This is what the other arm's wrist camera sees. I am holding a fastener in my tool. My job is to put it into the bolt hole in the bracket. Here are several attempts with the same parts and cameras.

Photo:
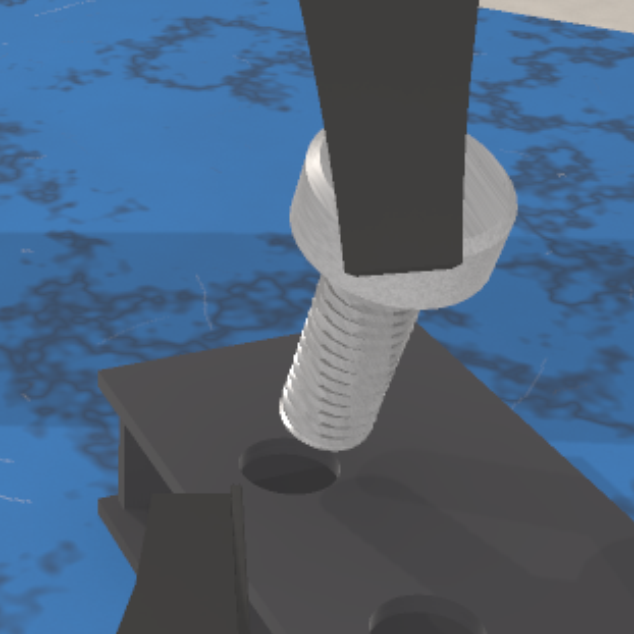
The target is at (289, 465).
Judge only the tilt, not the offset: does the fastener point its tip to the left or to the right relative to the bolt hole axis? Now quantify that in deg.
left, 10.2°

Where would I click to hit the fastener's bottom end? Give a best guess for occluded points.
(324, 416)

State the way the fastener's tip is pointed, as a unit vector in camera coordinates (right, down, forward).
[-0.17, 0.64, 0.75]

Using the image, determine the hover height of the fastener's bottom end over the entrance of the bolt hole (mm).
10 mm

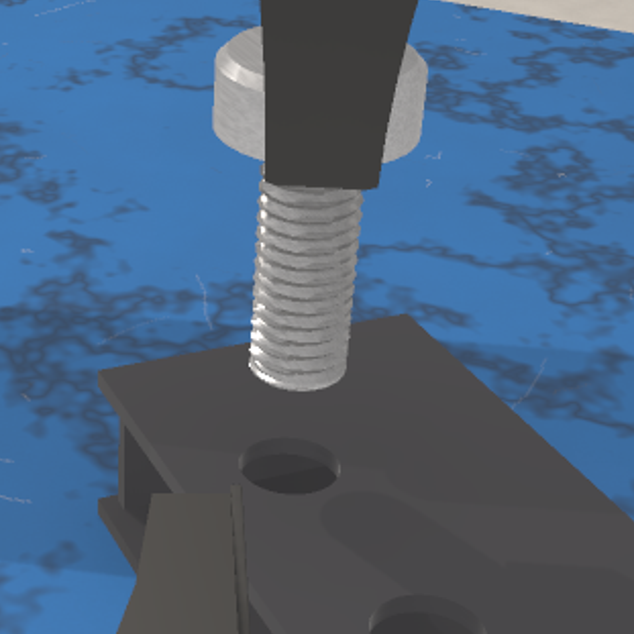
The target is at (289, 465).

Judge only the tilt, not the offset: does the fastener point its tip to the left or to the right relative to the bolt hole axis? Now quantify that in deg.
0.0°

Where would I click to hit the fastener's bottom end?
(297, 367)

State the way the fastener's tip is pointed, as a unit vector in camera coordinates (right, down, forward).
[-0.02, 0.84, 0.54]

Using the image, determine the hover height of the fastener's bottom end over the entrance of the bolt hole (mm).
19 mm

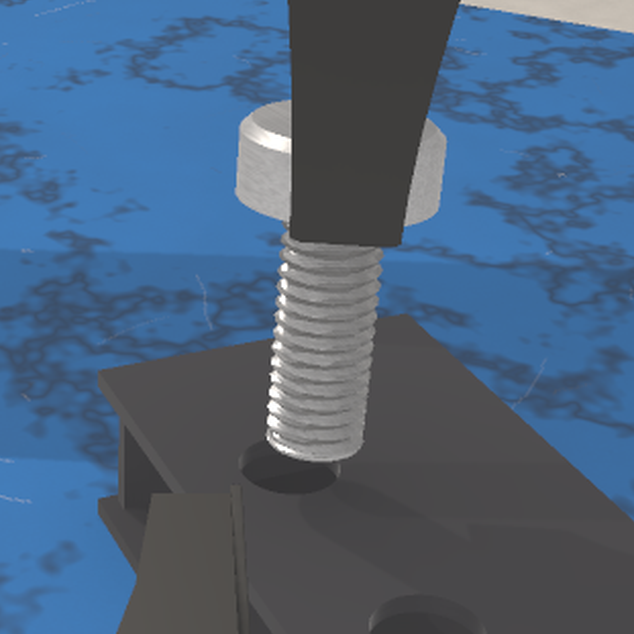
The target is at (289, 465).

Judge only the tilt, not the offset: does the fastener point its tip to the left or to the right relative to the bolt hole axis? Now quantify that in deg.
left, 0.4°

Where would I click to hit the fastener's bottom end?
(313, 441)

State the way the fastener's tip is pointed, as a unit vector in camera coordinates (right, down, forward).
[-0.04, 0.90, 0.43]

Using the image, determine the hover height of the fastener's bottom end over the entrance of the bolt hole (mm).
9 mm

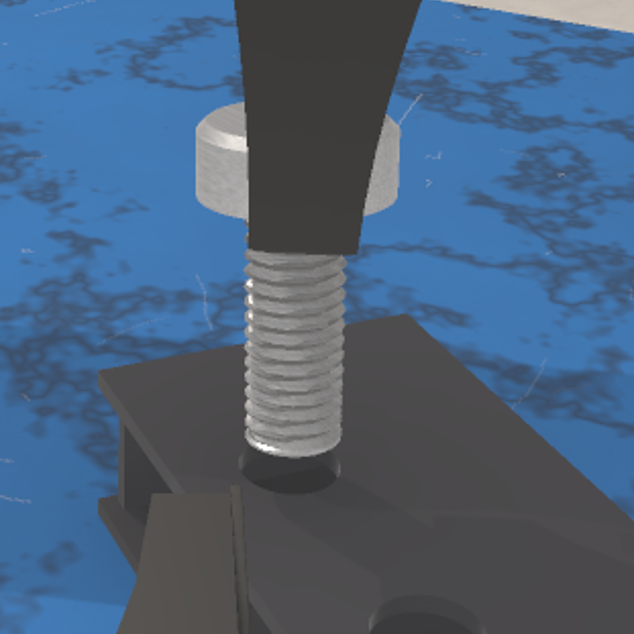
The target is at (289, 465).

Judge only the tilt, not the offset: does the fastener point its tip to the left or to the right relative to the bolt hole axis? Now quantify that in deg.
right, 3.4°

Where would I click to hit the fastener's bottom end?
(293, 438)

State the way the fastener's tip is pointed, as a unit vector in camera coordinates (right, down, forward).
[0.02, 0.91, 0.41]

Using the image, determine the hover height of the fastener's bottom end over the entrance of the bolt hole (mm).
8 mm

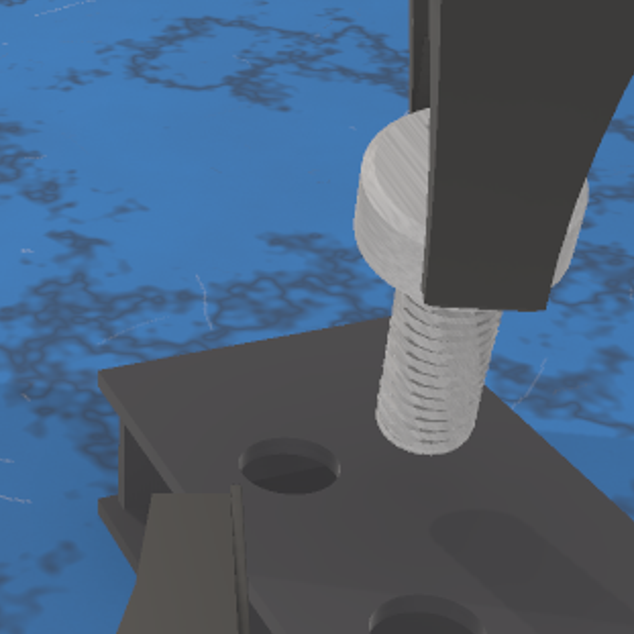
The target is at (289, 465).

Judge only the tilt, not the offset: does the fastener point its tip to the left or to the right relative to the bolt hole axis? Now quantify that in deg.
left, 2.0°

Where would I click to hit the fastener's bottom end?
(424, 418)

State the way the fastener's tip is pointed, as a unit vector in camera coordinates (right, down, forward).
[-0.01, 0.64, 0.77]

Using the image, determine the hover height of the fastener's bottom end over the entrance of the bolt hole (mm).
14 mm

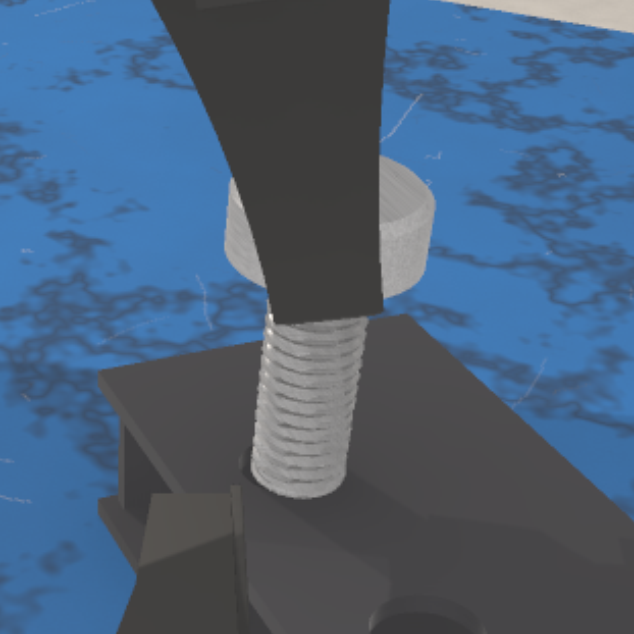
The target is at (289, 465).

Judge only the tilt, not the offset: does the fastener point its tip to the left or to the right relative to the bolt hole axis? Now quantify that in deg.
left, 2.1°

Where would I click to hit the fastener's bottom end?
(297, 472)

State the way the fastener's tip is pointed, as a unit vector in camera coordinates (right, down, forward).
[-0.06, 0.83, 0.56]

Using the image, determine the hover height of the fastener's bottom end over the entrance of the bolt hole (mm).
0 mm

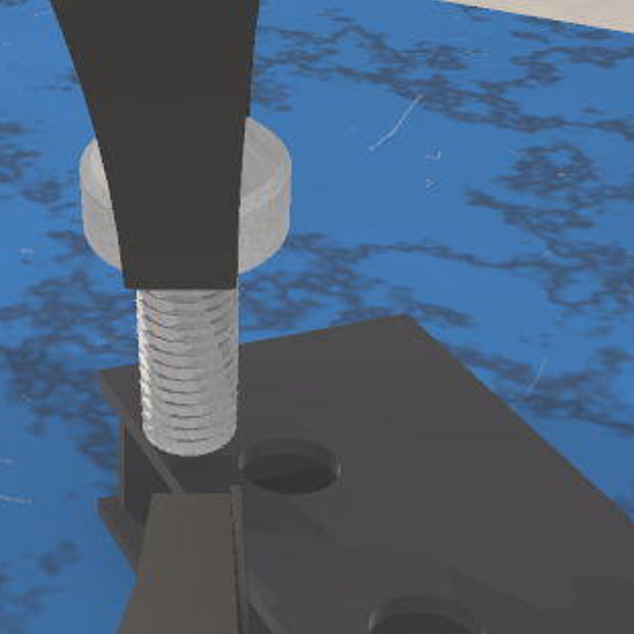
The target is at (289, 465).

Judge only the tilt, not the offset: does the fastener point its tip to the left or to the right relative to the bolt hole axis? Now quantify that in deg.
right, 1.9°

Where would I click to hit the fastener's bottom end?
(189, 425)

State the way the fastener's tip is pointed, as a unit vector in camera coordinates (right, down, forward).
[0.02, 0.74, 0.67]

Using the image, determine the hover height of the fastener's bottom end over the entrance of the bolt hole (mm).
7 mm

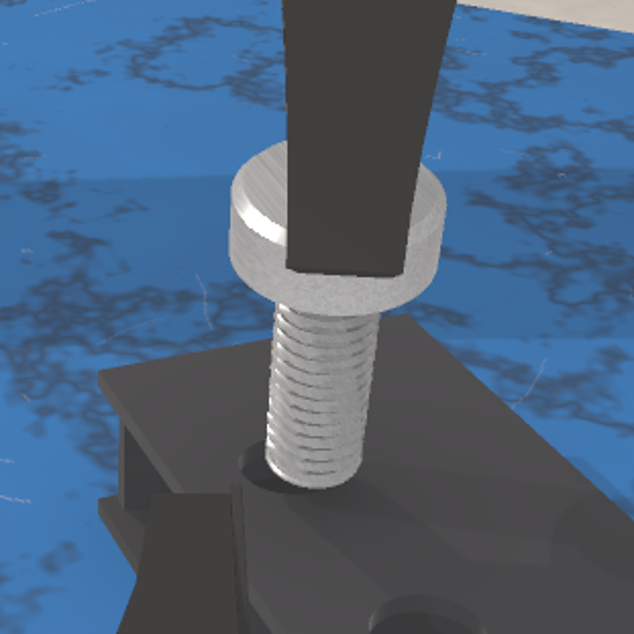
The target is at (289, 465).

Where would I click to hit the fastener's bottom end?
(312, 457)

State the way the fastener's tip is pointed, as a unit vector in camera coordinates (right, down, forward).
[-0.01, 0.75, 0.66]

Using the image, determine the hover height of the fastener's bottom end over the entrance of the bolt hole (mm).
5 mm
